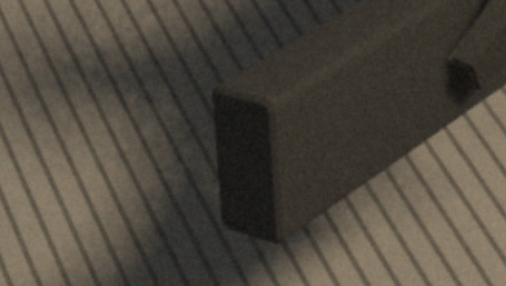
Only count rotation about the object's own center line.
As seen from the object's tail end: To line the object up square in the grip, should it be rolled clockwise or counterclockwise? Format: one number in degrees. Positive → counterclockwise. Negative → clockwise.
11
